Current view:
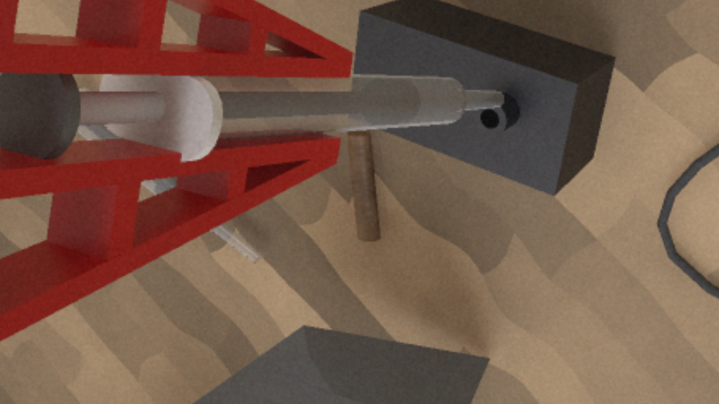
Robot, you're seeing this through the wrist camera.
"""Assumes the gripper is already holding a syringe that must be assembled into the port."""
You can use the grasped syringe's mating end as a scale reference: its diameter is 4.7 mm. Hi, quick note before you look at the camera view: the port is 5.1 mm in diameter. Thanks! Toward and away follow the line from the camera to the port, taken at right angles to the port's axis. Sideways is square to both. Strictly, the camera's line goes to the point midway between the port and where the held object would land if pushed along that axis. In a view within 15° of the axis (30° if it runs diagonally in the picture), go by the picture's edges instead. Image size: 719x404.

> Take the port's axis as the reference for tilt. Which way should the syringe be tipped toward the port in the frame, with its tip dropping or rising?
rising
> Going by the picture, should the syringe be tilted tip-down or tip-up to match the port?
tip-up
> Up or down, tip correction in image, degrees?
Up 13°
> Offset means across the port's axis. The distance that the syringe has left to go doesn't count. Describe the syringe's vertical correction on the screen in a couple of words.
Move it down
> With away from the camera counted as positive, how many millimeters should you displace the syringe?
8 mm
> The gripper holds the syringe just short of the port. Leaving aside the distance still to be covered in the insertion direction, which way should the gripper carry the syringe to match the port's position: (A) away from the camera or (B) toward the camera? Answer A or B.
A
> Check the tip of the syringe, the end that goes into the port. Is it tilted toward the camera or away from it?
Away from it
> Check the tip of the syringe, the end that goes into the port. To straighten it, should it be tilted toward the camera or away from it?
Toward the camera
